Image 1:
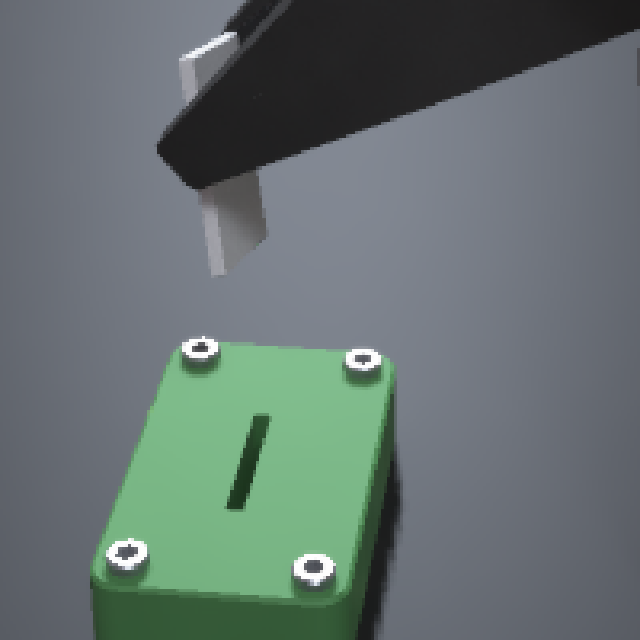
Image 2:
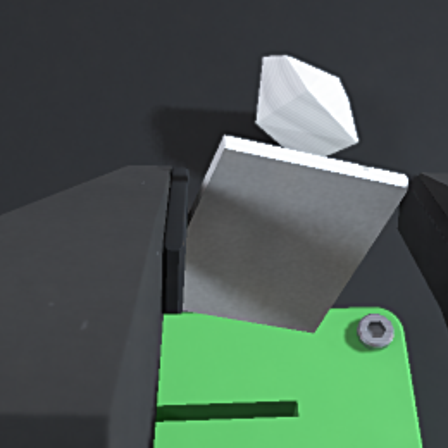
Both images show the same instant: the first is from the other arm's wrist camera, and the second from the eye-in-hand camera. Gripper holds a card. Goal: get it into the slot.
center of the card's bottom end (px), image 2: (233, 314)
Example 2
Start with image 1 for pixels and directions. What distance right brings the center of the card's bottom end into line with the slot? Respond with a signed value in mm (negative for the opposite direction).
0
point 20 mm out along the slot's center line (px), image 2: (230, 364)
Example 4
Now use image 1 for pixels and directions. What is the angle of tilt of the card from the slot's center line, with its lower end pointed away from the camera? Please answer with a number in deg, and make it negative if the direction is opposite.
-19
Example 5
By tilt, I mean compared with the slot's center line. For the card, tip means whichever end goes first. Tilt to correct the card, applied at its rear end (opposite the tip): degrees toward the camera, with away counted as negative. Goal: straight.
19°
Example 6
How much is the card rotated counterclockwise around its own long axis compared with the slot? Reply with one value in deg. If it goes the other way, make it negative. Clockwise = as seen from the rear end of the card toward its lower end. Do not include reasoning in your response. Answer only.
-3
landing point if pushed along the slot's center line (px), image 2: (224, 409)
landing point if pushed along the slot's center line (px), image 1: (247, 461)
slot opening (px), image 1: (249, 460)
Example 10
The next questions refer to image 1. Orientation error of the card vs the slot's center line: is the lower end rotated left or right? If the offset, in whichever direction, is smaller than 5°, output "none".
right
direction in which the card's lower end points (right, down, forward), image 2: [-0.33, 0.70, 0.64]
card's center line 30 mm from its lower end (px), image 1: (210, 58)
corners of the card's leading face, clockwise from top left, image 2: (151, 293), (312, 322), (313, 334), (151, 306)
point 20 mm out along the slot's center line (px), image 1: (245, 353)
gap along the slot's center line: 37 mm
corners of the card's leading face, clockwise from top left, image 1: (211, 277), (254, 237), (267, 236), (225, 276)
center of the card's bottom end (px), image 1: (240, 256)
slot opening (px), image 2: (225, 411)
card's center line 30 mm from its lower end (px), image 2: (312, 172)
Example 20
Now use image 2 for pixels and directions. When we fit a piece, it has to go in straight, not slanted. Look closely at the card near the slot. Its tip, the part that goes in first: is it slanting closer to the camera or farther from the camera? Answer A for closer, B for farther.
A
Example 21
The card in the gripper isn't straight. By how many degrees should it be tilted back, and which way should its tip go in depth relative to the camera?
13°, tip away from the camera
